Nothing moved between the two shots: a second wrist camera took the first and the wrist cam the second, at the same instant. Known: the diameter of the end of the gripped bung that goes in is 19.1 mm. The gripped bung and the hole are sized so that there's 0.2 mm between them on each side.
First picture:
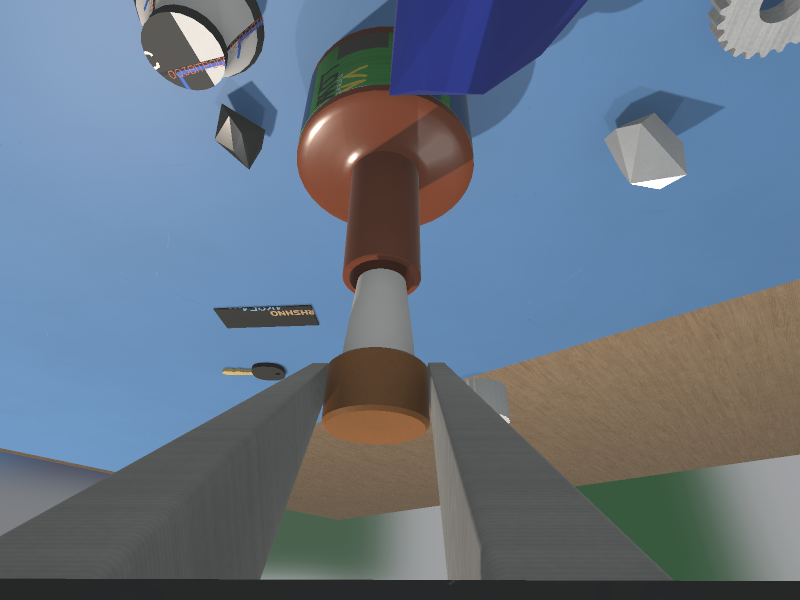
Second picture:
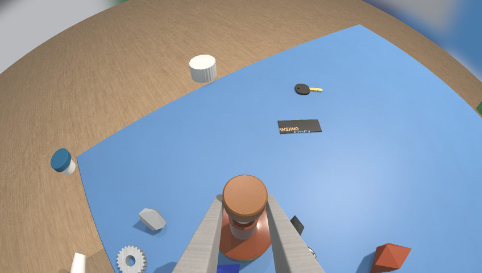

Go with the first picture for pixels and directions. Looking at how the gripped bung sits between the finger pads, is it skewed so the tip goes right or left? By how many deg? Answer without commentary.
Right, 0.5°
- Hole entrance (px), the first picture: (381, 279)
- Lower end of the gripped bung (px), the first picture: (381, 283)
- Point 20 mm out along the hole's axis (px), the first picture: (379, 338)
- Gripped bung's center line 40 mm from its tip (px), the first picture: (376, 412)
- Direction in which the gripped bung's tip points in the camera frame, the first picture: [0.01, -0.83, 0.56]
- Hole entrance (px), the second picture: (243, 215)
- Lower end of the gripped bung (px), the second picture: (243, 214)
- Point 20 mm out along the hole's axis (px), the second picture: (244, 207)
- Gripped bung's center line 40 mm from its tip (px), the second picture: (245, 196)
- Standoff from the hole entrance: 1 mm
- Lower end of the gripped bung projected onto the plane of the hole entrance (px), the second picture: (243, 215)
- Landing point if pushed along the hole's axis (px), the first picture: (381, 280)
